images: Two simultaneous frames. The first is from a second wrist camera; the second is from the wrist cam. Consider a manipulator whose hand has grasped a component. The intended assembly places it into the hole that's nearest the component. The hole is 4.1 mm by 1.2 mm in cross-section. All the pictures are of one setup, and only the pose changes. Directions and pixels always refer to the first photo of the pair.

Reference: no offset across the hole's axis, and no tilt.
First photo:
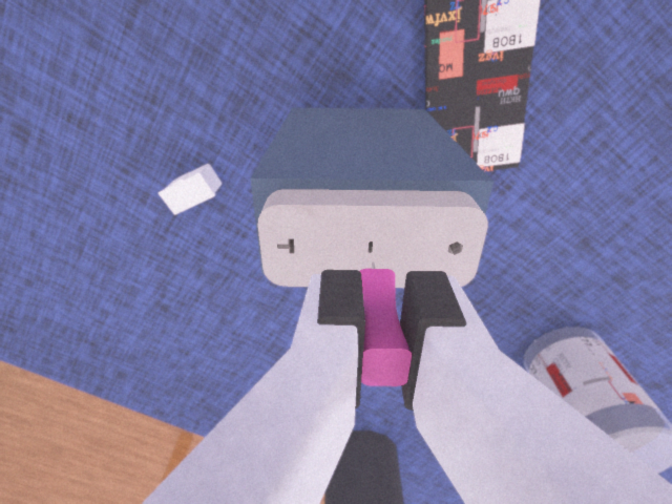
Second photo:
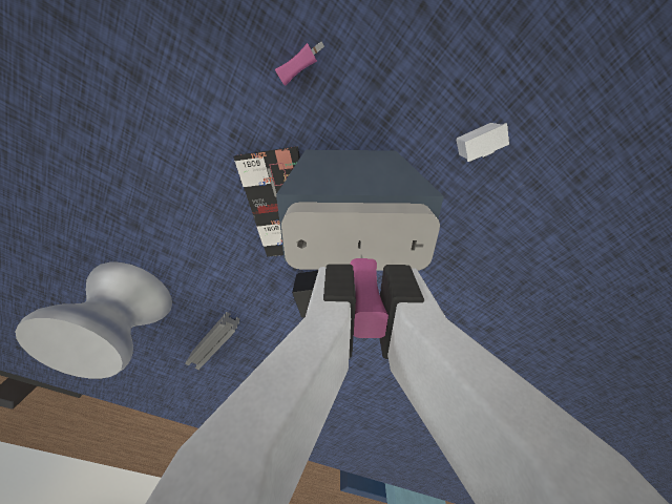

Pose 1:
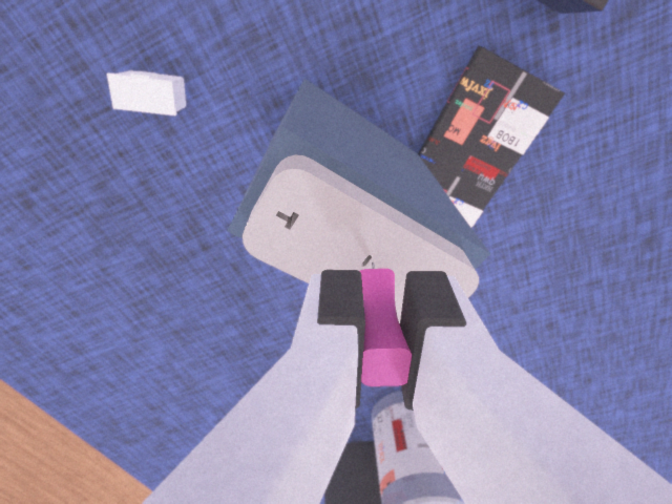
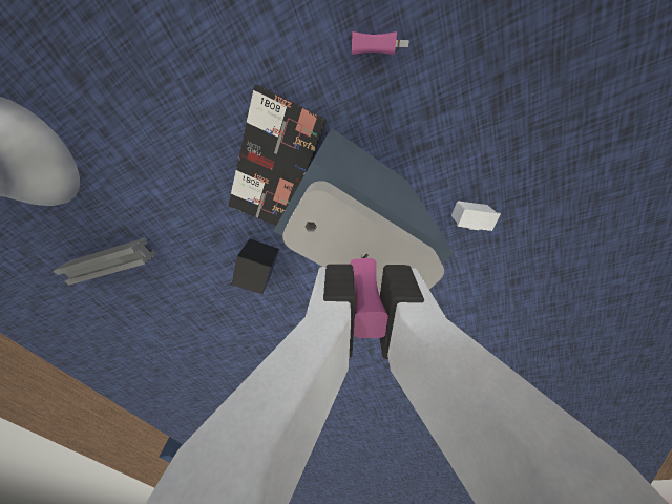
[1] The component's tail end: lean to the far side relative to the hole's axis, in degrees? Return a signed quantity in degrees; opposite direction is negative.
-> 0
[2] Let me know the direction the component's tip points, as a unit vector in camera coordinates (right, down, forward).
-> [0.01, -0.53, 0.85]

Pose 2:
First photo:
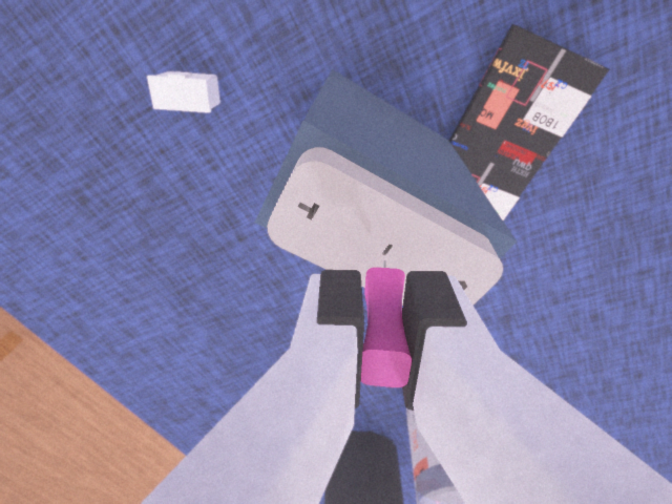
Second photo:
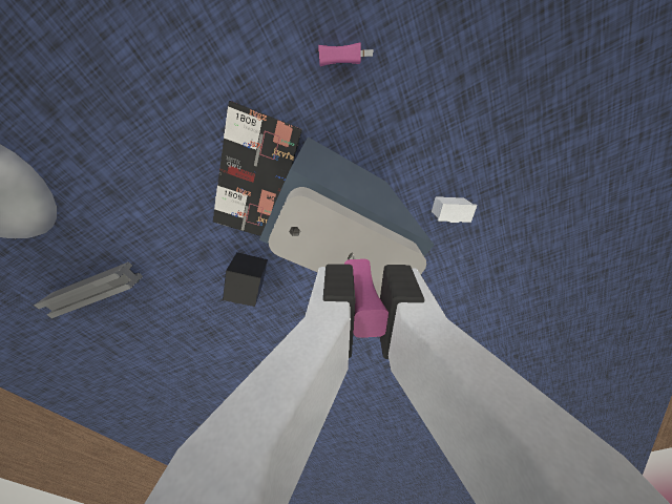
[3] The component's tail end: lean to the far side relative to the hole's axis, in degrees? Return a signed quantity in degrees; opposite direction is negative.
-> +1
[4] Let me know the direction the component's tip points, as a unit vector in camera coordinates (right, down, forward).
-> [0.11, -0.55, 0.83]

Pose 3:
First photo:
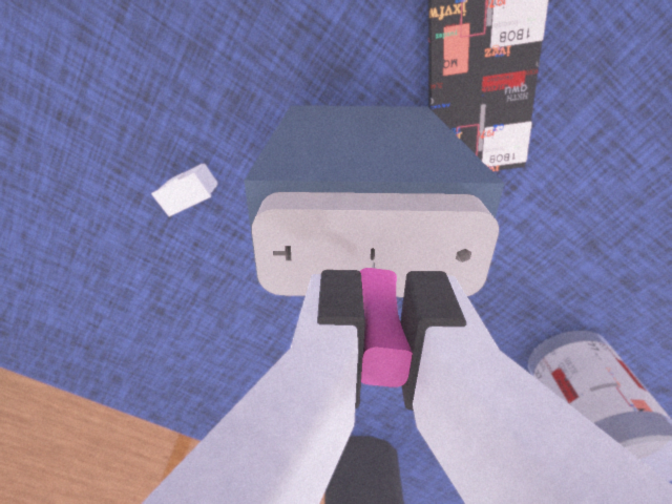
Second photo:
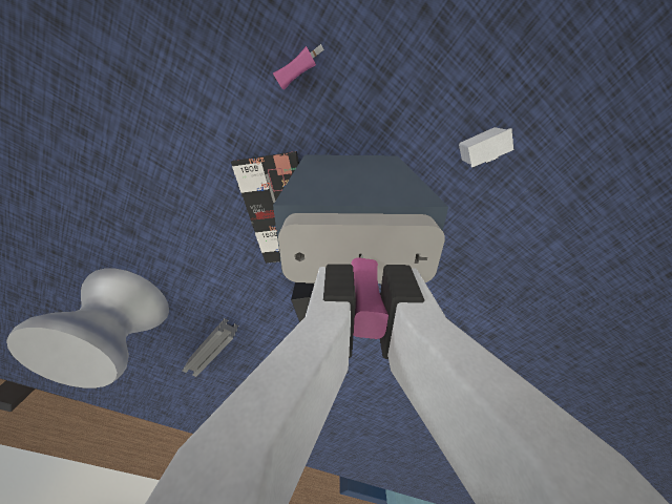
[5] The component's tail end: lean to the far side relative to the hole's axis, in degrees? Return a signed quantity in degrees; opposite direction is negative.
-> 0
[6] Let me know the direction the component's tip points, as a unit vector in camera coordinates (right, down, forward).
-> [0.01, -0.53, 0.85]
